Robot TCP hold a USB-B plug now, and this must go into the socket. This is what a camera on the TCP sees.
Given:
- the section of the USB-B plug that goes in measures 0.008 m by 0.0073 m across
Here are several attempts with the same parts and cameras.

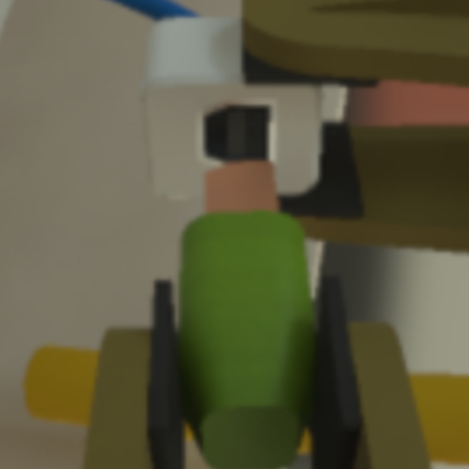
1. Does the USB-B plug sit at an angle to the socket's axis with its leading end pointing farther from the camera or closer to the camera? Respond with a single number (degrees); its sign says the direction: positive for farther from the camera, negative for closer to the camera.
0
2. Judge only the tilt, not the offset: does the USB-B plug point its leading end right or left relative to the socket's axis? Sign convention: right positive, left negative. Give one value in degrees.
0
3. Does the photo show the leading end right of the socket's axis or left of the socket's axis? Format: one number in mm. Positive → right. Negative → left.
0.0

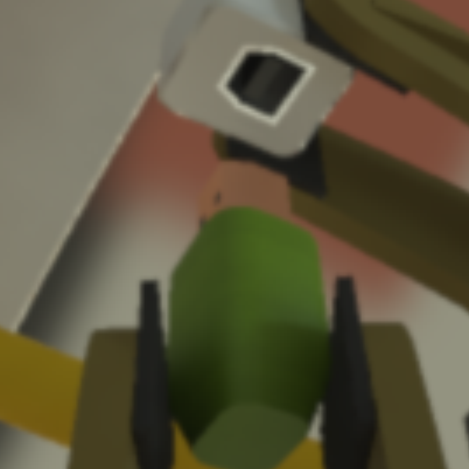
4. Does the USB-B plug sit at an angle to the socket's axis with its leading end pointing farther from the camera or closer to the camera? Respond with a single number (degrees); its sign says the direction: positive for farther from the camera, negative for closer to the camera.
0
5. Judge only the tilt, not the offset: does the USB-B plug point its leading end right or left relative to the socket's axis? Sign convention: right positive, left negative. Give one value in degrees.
0
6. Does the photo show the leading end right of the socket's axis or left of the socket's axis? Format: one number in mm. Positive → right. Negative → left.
-3.7

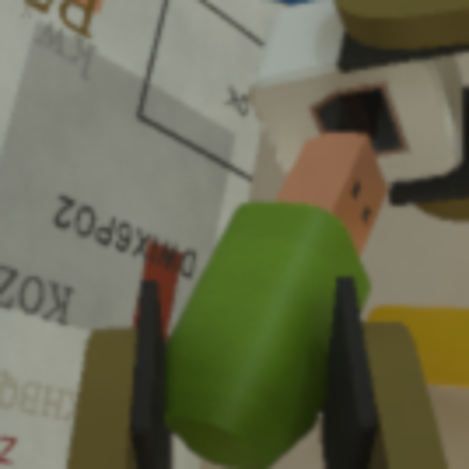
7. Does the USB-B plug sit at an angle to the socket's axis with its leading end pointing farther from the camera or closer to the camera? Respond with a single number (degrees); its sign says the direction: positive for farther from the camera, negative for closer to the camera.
-10
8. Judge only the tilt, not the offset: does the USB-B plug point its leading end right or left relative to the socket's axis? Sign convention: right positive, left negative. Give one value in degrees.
+12
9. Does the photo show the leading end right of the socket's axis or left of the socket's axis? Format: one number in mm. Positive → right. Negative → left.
-0.7

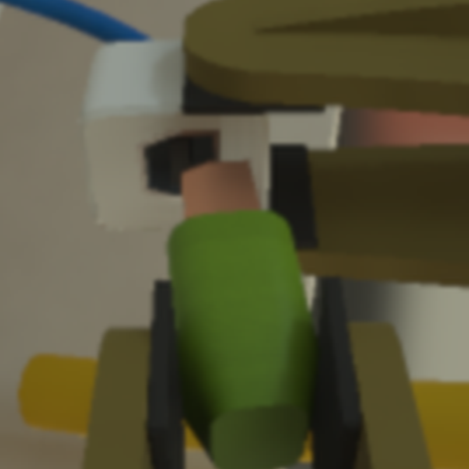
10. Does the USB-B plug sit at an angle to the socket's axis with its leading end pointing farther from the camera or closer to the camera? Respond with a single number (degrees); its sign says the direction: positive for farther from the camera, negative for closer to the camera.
0
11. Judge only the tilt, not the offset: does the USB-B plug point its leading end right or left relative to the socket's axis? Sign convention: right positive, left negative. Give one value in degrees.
-6
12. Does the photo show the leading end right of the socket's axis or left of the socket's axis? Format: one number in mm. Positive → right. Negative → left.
+4.0

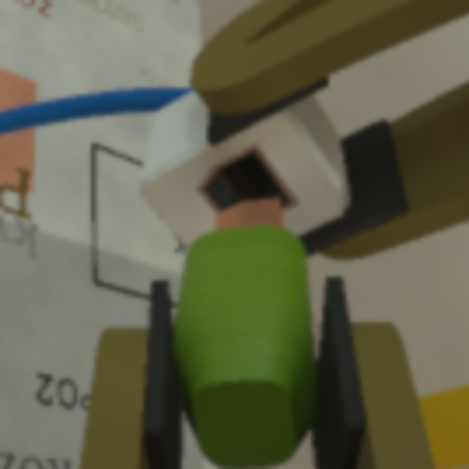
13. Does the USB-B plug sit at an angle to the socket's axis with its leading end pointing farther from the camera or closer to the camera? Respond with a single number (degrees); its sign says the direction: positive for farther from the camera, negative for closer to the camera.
+9
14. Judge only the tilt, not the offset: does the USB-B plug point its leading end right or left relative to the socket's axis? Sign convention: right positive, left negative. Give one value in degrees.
+1
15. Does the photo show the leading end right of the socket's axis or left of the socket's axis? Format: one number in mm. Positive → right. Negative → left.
+0.7

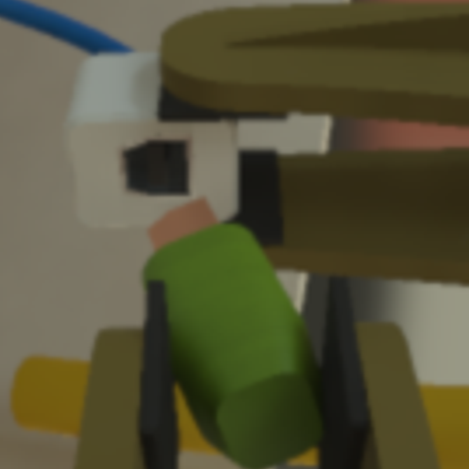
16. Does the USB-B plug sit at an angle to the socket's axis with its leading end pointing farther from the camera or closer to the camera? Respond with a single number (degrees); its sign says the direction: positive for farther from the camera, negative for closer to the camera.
+14
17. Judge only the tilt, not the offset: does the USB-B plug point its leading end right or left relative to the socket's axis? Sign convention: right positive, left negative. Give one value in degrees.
-12
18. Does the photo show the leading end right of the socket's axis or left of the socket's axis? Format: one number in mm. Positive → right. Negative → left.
+3.8

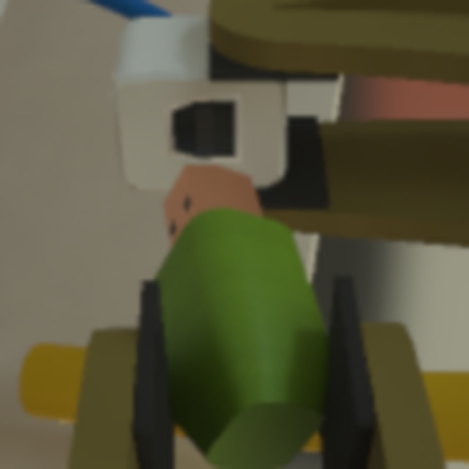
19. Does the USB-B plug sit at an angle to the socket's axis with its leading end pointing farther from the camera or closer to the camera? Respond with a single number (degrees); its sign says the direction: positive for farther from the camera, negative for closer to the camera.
0
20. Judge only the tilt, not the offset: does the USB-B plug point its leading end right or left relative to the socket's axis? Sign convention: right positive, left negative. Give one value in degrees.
-9
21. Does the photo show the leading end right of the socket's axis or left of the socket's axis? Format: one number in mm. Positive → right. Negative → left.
0.0

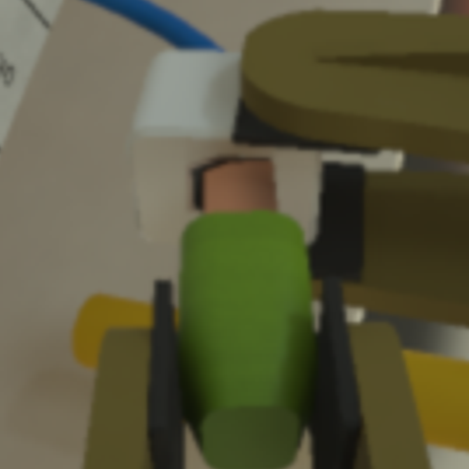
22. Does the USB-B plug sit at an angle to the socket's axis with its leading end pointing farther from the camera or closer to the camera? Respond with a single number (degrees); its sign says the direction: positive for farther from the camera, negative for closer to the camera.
+5
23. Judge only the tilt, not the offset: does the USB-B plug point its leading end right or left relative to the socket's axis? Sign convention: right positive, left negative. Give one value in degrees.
-6
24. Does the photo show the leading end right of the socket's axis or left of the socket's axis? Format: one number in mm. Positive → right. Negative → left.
+1.2
